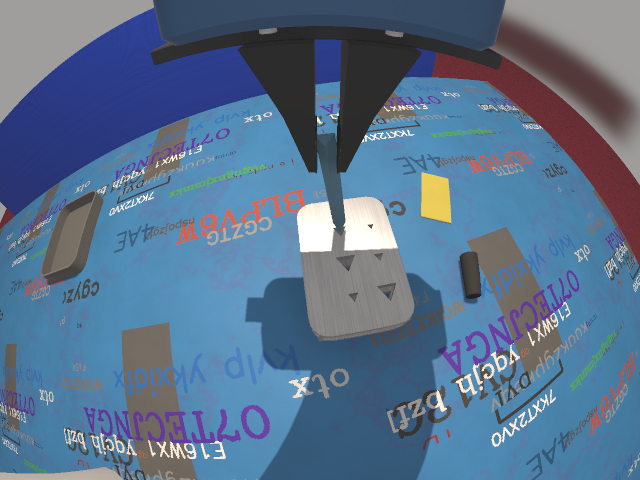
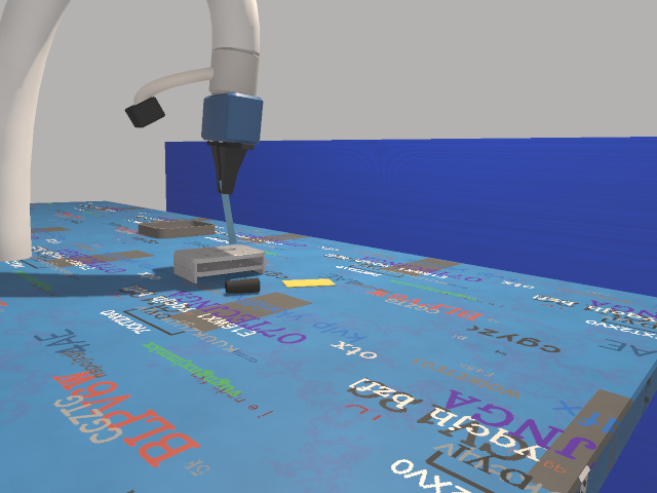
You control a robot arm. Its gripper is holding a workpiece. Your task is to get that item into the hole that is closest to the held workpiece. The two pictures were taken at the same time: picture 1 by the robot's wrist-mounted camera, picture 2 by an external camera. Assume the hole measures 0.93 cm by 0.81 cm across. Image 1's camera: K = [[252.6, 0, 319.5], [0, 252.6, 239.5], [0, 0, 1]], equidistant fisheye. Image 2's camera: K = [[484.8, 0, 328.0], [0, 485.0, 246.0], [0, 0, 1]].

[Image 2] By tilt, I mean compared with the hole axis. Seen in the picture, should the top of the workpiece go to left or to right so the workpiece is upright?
right
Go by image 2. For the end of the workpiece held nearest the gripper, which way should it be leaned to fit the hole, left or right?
right
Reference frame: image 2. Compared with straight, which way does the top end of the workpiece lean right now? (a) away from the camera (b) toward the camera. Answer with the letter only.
a
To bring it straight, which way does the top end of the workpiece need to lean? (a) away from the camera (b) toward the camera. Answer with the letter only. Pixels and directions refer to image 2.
b
